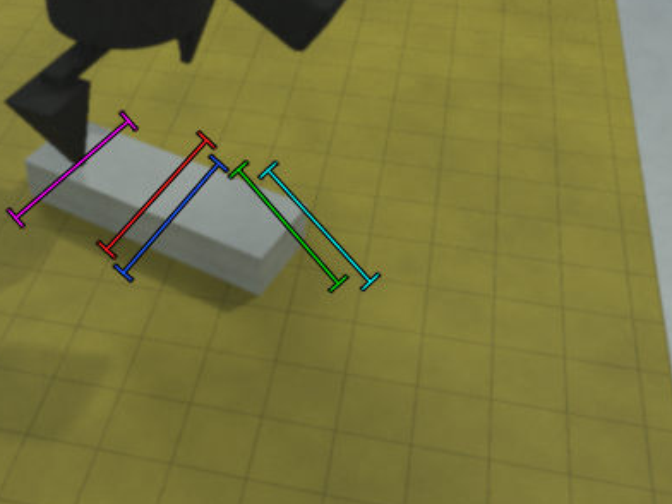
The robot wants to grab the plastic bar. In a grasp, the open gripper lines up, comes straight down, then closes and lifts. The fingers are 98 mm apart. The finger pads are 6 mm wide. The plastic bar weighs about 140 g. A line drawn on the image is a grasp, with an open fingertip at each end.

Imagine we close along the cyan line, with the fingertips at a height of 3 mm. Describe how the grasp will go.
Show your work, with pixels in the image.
Open fingertips: (268, 170) and (370, 281)
Way in: clear.
Between the pads: nothing. They close 8 mm to the side of it.
Answer: The fingers miss it, and close on air.
